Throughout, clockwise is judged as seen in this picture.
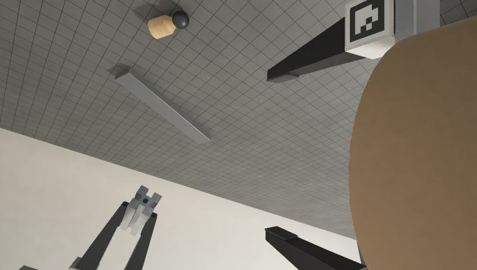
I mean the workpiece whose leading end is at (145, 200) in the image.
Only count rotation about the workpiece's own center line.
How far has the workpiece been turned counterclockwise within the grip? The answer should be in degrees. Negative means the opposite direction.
-7
